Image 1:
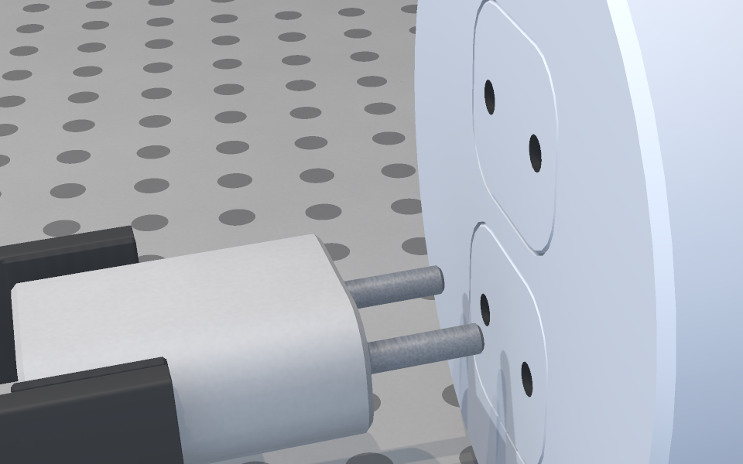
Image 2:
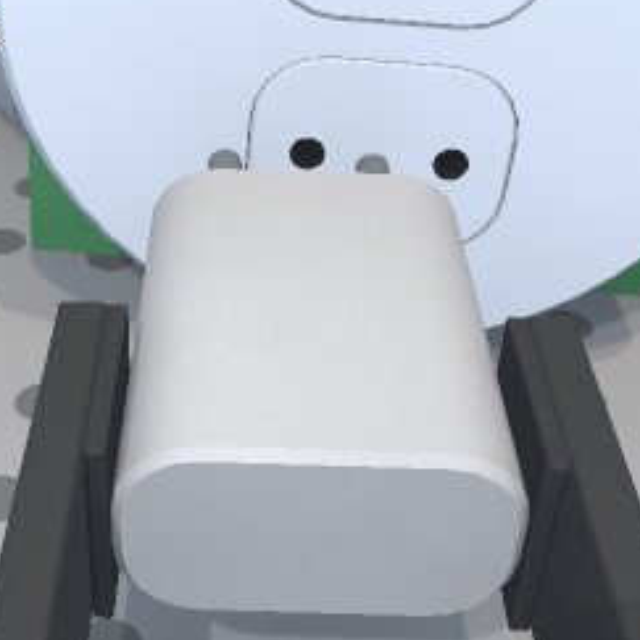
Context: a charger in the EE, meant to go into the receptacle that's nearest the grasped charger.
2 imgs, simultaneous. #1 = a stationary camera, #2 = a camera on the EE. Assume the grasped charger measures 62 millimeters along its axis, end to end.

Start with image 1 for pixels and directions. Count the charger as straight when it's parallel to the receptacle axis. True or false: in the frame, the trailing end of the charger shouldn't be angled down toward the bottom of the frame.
True
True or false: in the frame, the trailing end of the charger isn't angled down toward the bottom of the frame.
False
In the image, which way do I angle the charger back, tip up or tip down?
Tip down
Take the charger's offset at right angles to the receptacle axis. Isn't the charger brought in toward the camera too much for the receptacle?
No
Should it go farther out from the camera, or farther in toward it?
Farther in toward the camera, 9.0 mm.
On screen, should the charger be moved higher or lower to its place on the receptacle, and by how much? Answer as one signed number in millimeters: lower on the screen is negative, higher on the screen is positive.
-5.9 mm
